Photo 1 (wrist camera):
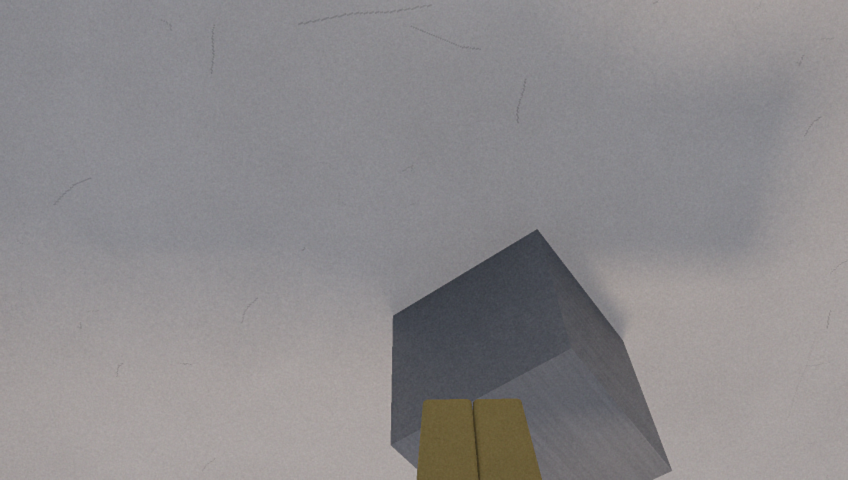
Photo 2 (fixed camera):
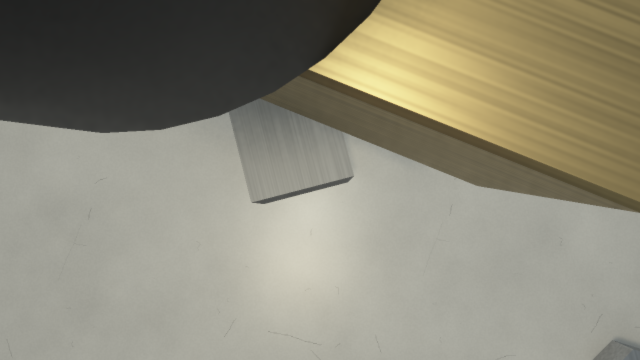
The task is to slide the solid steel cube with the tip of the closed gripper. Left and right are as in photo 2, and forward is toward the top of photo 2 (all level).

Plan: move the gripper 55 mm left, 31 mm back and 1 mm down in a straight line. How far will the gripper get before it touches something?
All the way
